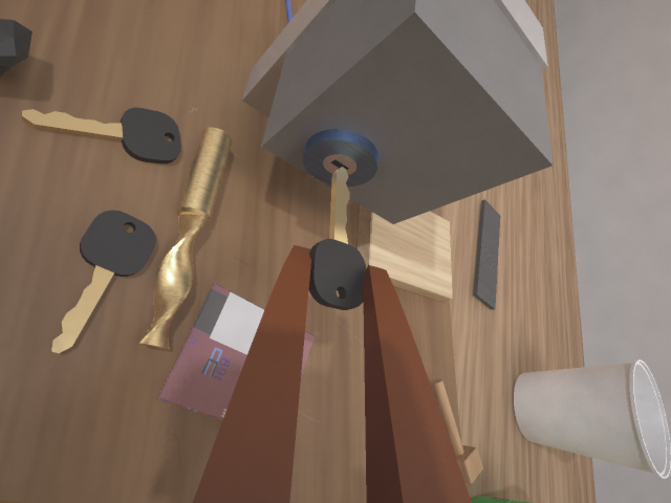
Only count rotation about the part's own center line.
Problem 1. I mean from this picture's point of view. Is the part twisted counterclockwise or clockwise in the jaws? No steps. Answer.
clockwise
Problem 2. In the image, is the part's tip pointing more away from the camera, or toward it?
away
